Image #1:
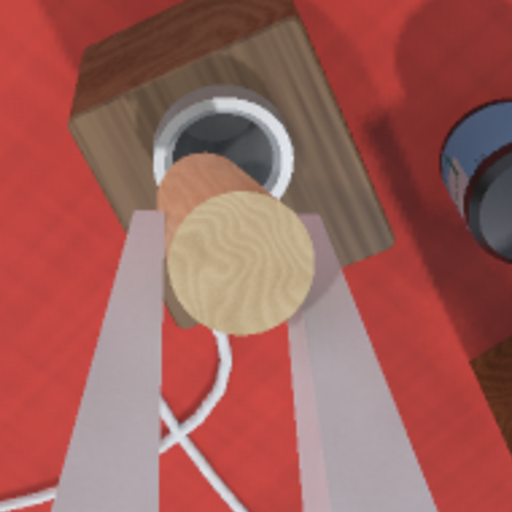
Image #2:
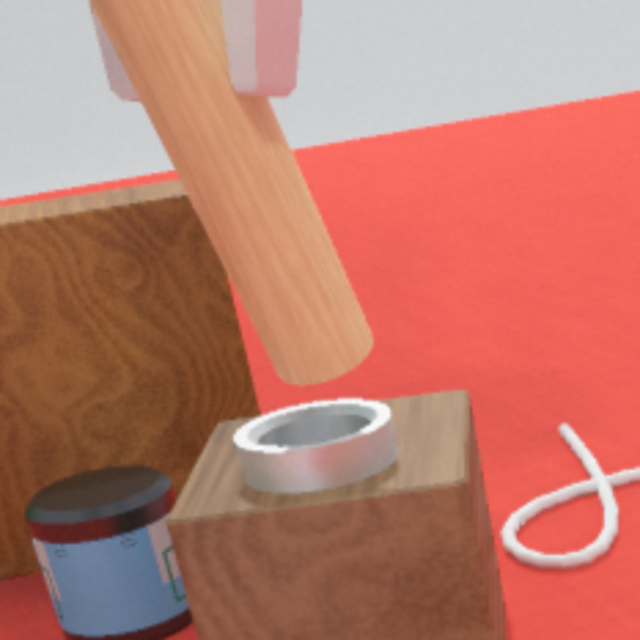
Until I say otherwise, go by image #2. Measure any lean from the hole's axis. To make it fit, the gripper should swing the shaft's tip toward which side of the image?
Left

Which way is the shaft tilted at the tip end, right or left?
Right

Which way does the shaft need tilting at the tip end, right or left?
Left

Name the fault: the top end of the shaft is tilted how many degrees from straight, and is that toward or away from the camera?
16 degrees toward the camera

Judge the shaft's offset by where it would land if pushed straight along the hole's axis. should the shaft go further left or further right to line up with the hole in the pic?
further left

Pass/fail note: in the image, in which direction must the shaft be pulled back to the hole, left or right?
Left
